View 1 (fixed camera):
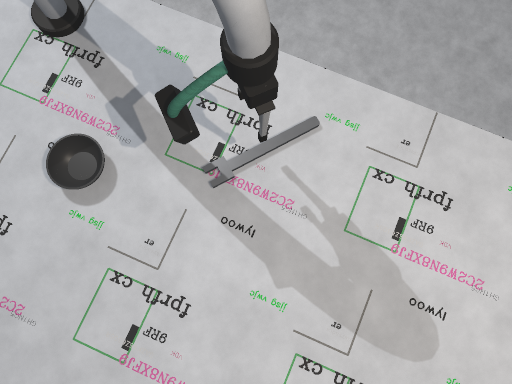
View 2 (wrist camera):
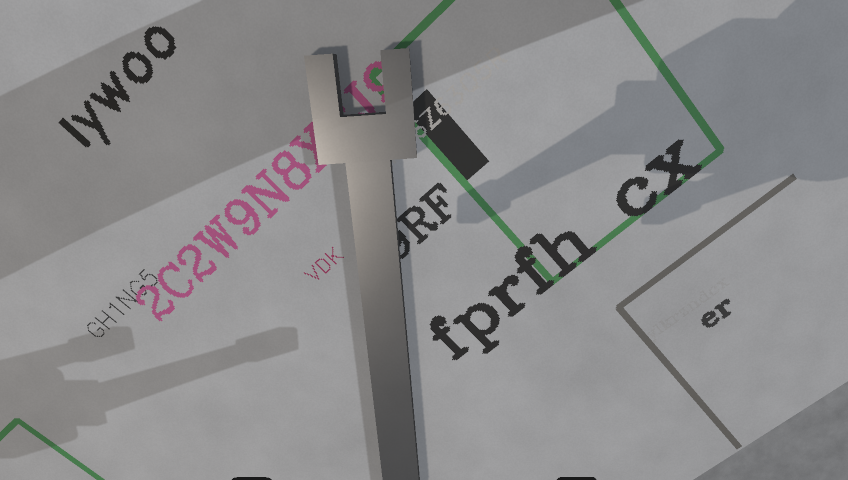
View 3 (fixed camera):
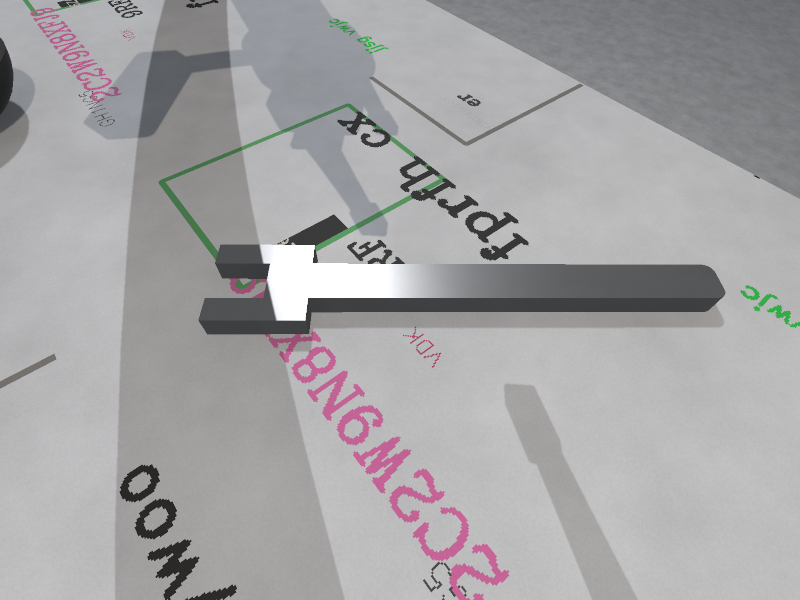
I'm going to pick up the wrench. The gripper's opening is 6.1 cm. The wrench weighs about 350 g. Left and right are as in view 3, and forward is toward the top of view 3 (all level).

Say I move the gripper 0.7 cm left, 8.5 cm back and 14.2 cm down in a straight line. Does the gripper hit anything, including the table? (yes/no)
yes
